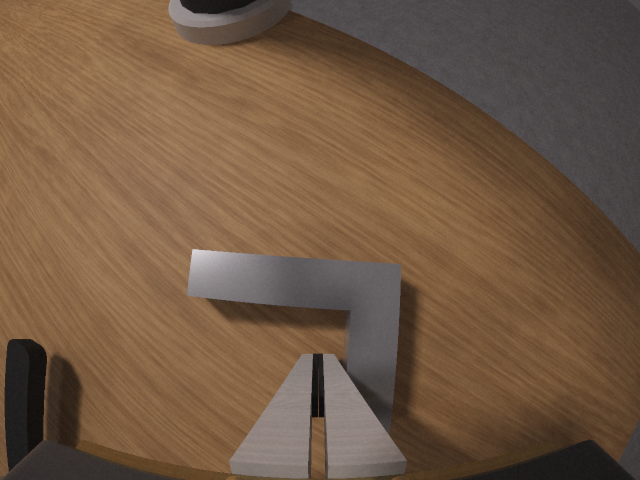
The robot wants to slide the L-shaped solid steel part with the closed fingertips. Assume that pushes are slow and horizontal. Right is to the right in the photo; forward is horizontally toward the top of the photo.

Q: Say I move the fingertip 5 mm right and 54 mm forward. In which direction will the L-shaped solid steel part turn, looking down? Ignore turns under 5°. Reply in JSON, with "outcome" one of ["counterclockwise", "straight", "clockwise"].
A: {"outcome": "straight"}
